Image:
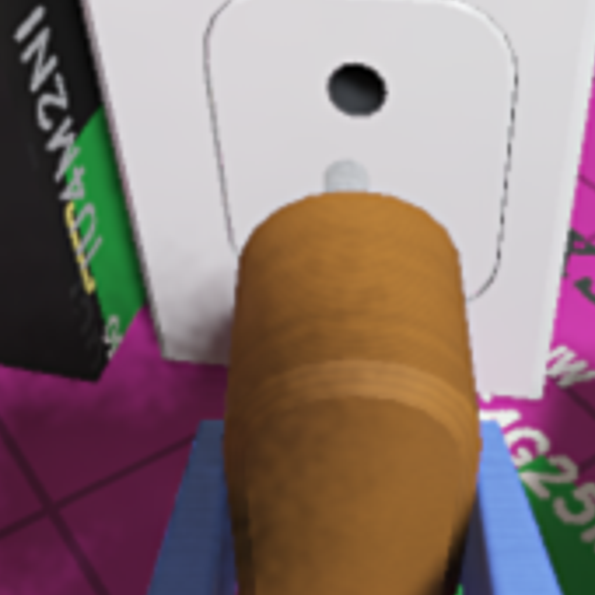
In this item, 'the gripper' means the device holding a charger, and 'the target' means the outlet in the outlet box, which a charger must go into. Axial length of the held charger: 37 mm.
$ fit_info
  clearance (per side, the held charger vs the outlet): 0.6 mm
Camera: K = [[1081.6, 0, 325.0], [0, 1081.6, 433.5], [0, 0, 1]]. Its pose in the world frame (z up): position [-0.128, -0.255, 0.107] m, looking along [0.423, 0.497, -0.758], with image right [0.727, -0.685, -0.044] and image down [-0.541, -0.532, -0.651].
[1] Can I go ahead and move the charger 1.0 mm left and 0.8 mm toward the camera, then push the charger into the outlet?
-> Not yet. Swing the charger's rear end 11° left and 3° away from the camera, pivoting on its tip. Roll it 2° counterclockwise, as seen from its rear end. Then make that move, and push it straight in.
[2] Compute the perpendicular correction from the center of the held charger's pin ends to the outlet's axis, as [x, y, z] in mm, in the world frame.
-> [-0.5, 0.6, 1.0]
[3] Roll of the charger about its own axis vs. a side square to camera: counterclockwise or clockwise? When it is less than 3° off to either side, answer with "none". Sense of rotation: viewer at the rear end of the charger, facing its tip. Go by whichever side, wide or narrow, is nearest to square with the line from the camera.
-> none
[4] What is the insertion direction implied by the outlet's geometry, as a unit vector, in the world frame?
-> [0.81, 0.59, 0.00]
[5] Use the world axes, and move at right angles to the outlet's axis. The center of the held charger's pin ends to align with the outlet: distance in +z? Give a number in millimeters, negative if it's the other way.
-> 1.0
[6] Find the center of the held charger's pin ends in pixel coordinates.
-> (344, 252)
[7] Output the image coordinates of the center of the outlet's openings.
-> (358, 167)
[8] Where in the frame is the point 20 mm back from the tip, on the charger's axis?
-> (347, 394)
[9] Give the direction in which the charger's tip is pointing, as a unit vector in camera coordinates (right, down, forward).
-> [0.00, -0.75, 0.66]
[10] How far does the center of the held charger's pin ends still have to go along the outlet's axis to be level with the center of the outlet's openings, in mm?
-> 13.1 mm
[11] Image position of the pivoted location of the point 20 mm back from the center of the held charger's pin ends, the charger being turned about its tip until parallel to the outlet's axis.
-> (305, 394)
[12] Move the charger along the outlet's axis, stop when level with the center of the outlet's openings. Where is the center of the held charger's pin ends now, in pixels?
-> (365, 176)
